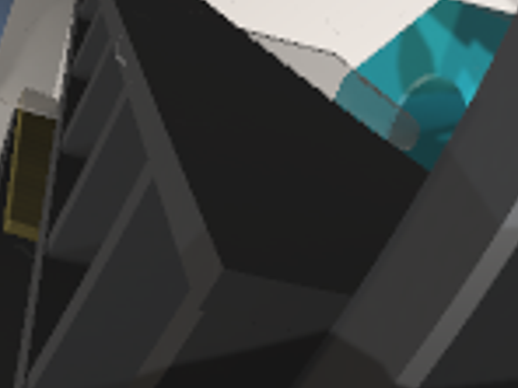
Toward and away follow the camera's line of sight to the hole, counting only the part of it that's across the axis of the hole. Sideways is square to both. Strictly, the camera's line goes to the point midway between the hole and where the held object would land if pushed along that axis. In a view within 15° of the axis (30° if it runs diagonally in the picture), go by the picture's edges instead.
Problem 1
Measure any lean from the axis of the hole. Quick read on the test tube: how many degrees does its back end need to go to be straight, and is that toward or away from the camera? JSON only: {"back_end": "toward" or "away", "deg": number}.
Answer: {"back_end": "toward", "deg": 2.0}
